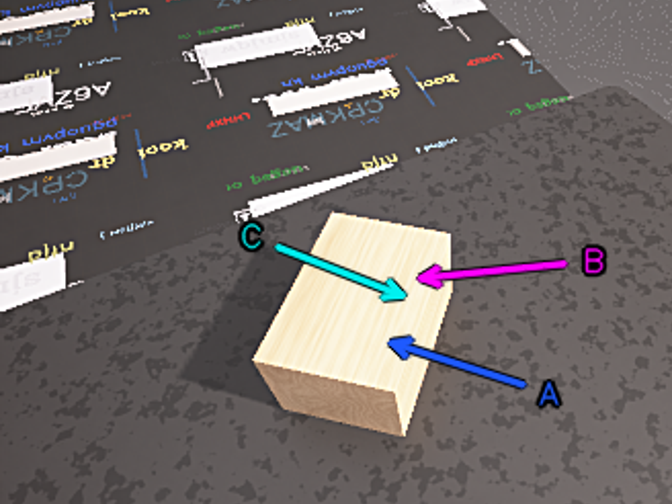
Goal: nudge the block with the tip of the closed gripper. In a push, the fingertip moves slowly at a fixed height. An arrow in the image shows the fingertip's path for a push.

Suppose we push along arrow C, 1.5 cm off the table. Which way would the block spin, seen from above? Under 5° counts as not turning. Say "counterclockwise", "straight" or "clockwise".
clockwise

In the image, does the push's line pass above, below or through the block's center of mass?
Above it

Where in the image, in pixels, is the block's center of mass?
[367, 321]

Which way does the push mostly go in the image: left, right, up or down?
right
